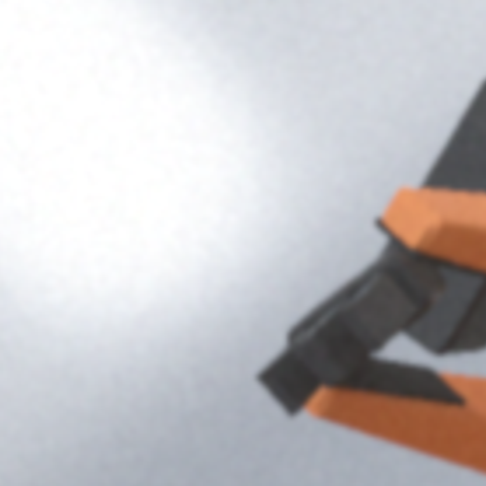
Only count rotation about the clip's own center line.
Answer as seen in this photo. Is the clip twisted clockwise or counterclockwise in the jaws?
Clockwise
